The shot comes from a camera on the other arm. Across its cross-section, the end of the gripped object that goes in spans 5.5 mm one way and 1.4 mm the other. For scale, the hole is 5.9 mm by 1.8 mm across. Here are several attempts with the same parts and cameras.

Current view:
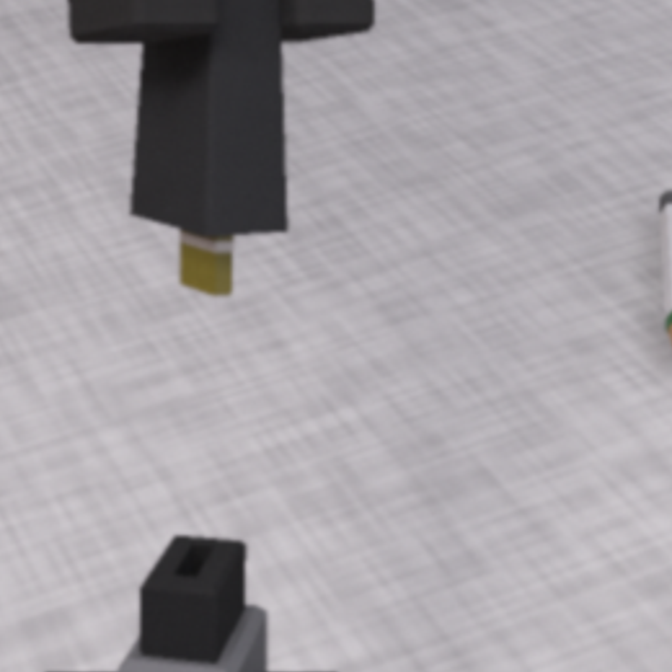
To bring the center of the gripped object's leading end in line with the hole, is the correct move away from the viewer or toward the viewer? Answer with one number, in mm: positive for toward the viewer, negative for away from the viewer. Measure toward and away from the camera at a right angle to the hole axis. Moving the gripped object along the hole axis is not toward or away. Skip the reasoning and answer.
3.1

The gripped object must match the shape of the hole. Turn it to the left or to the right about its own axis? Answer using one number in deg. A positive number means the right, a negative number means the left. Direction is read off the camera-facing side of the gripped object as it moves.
-42

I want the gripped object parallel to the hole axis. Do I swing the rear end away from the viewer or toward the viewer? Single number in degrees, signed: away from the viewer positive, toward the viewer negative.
-5
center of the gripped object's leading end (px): (205, 290)
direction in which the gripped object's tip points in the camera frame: [-0.02, 0.96, 0.26]
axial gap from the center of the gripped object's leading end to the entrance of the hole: 20.4 mm

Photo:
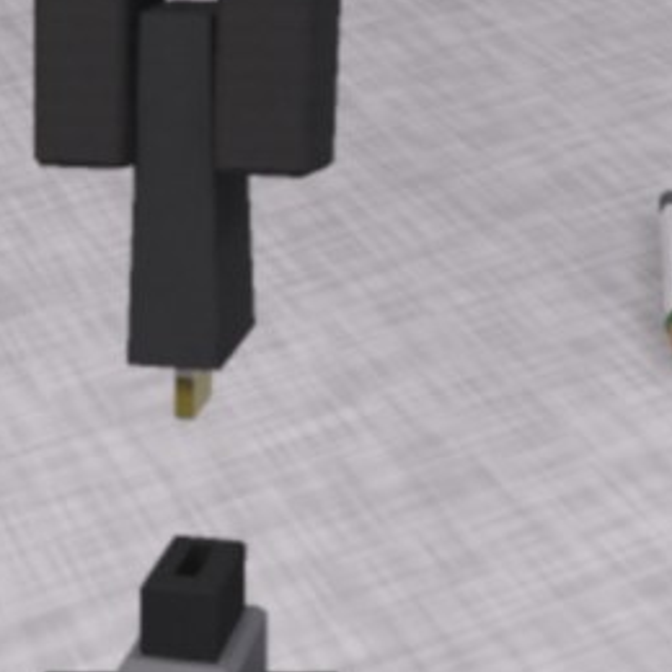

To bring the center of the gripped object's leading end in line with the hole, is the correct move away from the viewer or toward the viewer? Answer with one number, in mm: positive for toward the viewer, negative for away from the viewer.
0.0

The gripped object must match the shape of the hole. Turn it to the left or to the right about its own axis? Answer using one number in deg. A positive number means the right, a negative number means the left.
0

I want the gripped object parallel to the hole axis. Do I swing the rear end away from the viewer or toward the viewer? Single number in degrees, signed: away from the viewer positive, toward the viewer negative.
0
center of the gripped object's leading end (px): (193, 408)
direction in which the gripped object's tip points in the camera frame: [0.00, 0.94, 0.34]
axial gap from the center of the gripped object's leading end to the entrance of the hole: 12.3 mm

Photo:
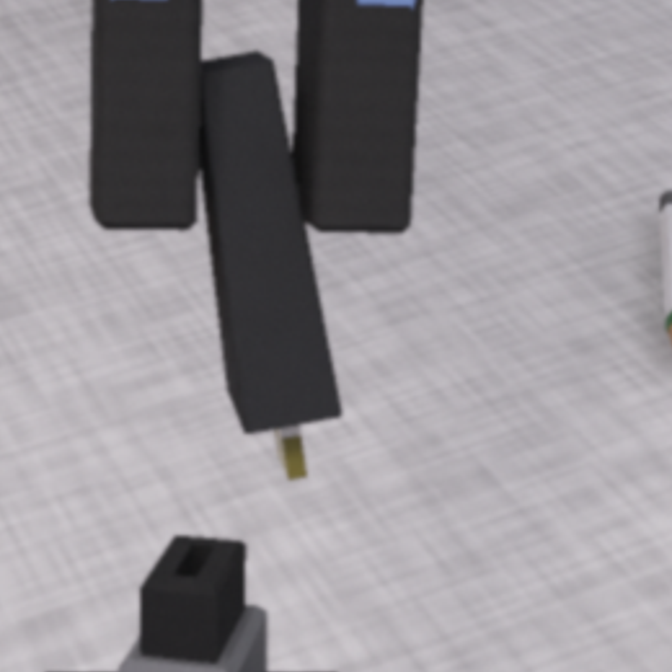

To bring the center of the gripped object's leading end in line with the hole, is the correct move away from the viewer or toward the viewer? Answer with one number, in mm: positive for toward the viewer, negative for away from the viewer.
-5.0

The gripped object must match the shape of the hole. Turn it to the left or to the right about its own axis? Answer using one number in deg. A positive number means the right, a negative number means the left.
-19

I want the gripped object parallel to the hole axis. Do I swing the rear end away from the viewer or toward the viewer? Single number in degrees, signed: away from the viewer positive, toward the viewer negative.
-2
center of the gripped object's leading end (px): (292, 468)
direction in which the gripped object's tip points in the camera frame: [0.17, 0.94, 0.30]
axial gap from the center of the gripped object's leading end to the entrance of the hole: 9.5 mm

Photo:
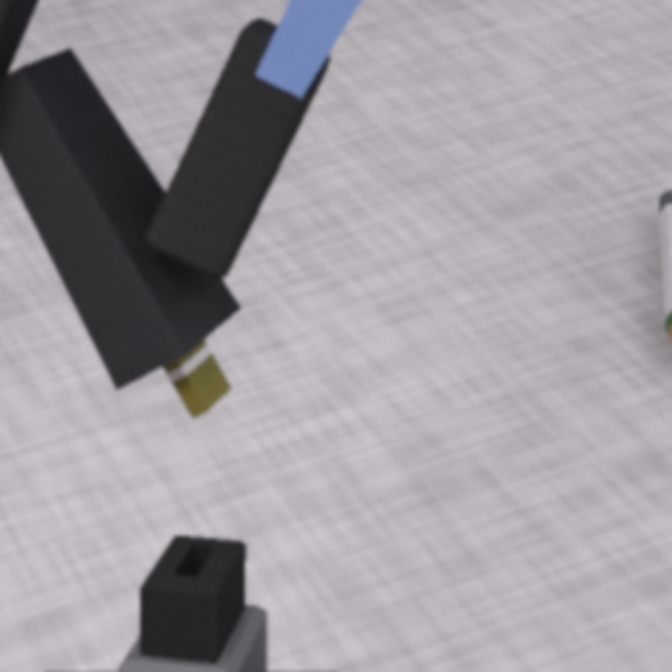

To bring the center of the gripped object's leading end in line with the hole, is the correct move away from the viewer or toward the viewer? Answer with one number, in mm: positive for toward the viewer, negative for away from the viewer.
6.2

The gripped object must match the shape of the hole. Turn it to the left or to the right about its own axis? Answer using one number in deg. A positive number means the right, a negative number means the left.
8

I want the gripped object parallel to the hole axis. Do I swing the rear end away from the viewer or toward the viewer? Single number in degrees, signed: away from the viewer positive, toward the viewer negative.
-11
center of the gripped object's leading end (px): (212, 403)
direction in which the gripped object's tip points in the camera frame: [0.50, 0.86, 0.14]
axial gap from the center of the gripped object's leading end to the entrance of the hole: 10.5 mm

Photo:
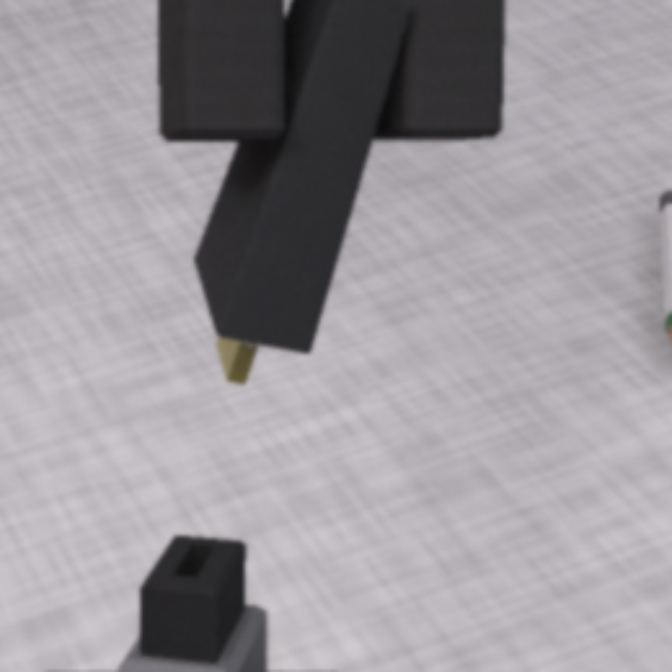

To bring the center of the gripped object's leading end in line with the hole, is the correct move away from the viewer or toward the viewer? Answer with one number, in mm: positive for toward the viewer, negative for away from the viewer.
-2.8

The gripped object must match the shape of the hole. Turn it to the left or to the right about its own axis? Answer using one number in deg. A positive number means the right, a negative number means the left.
-23

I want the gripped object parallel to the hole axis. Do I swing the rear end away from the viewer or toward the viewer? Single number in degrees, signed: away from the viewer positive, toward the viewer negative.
9
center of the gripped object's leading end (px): (229, 365)
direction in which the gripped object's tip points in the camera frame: [-0.28, 0.83, 0.48]
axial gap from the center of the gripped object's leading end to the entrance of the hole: 16.5 mm

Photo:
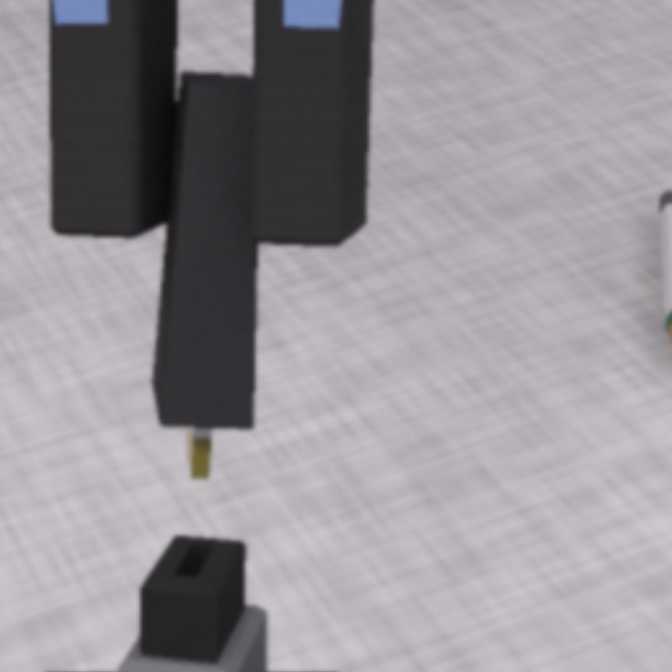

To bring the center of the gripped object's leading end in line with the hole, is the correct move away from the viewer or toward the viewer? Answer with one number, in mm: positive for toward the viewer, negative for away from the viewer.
1.2

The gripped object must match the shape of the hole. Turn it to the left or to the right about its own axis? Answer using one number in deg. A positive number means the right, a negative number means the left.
-18

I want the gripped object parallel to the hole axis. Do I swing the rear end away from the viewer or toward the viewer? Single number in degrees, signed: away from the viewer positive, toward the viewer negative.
-3
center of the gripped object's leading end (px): (197, 468)
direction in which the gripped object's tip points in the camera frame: [-0.05, 0.95, 0.29]
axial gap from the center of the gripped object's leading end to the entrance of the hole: 7.1 mm

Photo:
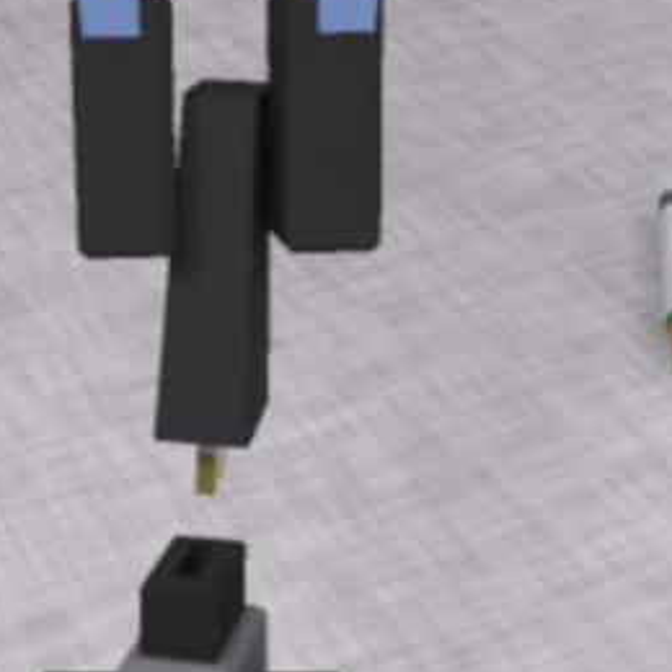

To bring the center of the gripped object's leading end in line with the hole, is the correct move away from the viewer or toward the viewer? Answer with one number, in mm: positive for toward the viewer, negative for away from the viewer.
-1.7

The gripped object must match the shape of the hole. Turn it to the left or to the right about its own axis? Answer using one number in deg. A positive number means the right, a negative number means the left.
-5

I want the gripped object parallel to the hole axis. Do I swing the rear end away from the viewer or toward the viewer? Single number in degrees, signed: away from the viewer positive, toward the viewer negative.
-2
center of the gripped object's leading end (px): (210, 483)
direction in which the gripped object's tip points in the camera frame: [-0.04, 0.95, 0.32]
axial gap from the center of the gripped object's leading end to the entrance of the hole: 7.0 mm

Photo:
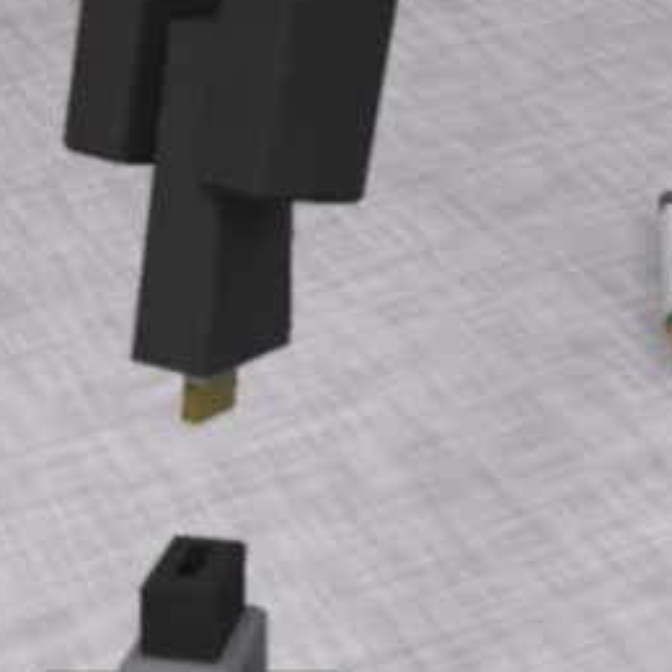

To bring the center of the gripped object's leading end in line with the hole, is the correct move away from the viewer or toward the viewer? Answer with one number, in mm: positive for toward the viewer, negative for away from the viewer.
1.9

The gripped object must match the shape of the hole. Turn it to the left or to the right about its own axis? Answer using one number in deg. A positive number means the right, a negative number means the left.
19

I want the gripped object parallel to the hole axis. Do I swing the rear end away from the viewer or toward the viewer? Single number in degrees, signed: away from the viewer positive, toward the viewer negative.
0
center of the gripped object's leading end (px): (208, 414)
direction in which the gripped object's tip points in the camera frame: [-0.06, 0.94, 0.35]
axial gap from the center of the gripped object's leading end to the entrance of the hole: 11.1 mm
